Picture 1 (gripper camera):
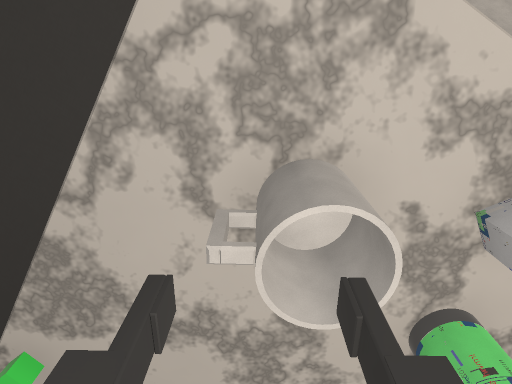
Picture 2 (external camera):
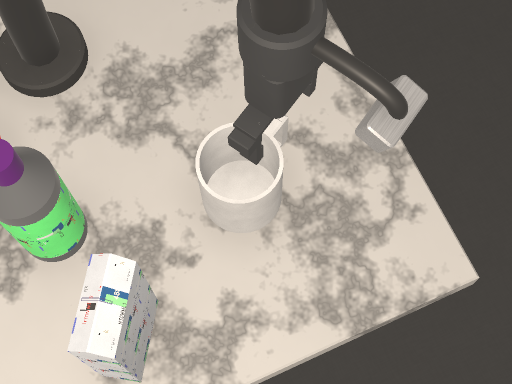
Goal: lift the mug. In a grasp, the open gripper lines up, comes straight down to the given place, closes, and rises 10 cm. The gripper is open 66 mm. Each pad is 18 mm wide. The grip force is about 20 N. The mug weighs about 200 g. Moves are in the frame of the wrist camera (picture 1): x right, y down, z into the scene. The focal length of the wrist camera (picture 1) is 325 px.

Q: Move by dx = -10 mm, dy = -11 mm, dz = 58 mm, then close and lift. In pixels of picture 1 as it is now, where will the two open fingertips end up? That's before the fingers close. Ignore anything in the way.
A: [183, 243] and [296, 244]

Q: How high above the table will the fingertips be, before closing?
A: 62 mm

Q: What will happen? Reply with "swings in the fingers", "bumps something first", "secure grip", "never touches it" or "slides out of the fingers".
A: secure grip
